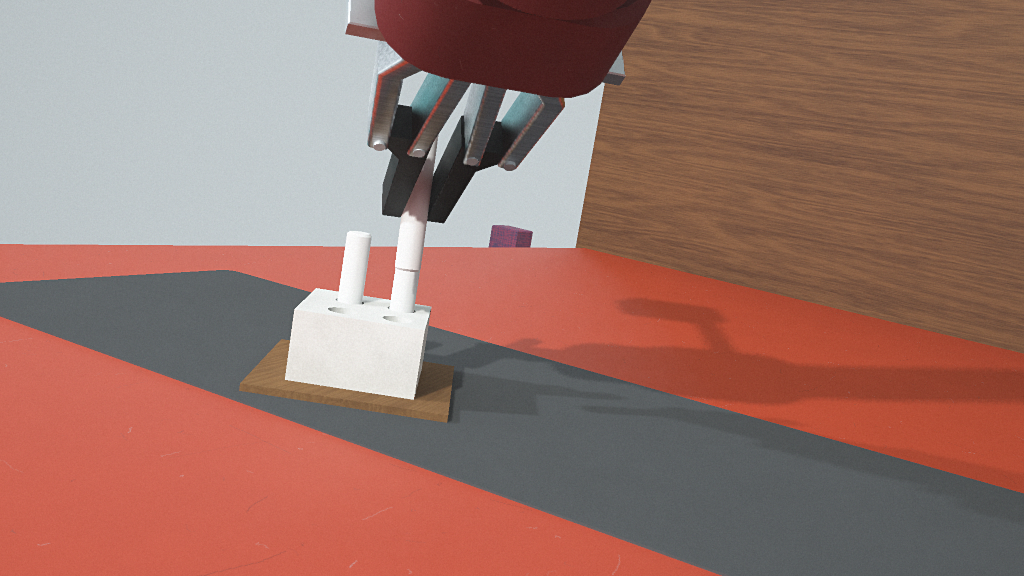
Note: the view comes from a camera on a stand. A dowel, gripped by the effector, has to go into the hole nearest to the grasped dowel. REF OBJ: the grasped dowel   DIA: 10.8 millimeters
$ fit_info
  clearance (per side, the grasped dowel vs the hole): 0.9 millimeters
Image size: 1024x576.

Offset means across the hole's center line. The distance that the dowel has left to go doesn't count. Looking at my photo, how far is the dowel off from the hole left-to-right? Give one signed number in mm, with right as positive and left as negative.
+1.1 mm

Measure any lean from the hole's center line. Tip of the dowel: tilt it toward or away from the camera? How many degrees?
Away, 3.7°
